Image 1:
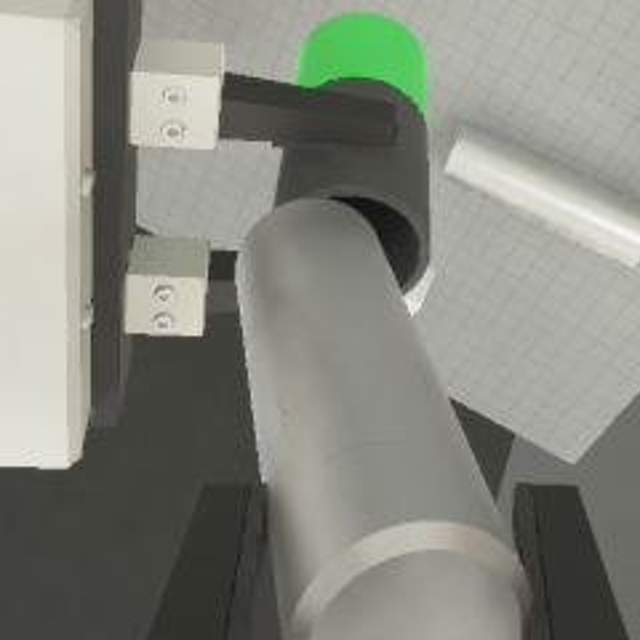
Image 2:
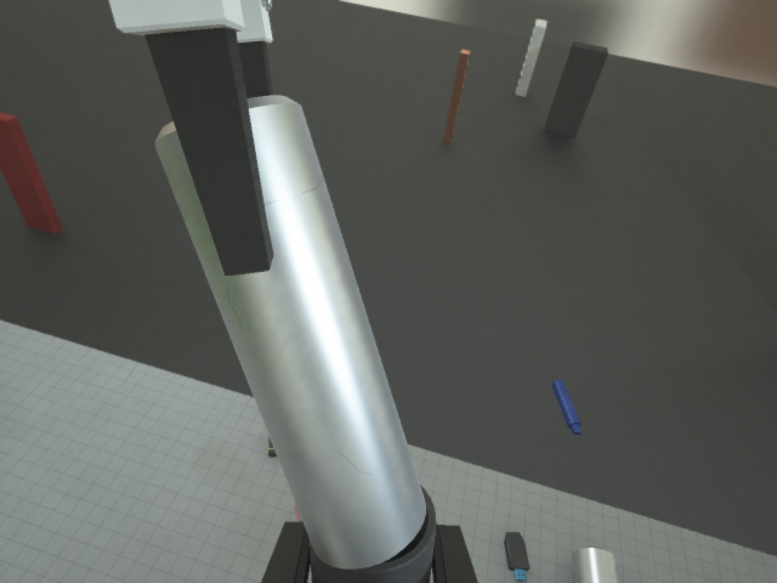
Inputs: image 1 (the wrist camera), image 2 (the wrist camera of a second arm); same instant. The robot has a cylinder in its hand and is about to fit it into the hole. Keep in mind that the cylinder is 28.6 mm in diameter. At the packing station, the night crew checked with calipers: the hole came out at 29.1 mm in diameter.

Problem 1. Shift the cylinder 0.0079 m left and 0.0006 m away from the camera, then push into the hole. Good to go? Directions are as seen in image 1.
Not yet. That move goes the wrong way. Swing the cylinder's tail end 10.3 degrees left and 17.9 degrees away from the camera, pivoting on its tip. Shift the cylinder 0.0079 m right and 0.0006 m away from the camera. Then slide it straight in.

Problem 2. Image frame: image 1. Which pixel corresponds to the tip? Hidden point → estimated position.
x=308, y=262

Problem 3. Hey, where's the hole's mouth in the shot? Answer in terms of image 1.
x=349, y=252

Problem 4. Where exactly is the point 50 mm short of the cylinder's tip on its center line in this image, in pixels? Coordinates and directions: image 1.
x=348, y=404

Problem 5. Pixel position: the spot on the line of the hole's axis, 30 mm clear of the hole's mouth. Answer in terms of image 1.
x=341, y=368

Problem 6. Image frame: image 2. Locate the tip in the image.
x=371, y=526

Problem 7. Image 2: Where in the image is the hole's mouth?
x=372, y=512

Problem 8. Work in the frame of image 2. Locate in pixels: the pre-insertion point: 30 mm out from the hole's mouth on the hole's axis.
x=375, y=421

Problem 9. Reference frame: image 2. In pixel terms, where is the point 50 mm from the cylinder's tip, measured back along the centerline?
x=305, y=339

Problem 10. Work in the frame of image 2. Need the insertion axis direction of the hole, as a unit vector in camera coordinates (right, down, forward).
[-0.04, 0.91, 0.42]

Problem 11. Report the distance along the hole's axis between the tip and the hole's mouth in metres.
0.0045 m

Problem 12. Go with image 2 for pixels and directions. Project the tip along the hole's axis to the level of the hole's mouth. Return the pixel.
x=370, y=539

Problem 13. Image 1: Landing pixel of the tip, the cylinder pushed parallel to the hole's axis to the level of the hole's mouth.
x=310, y=246
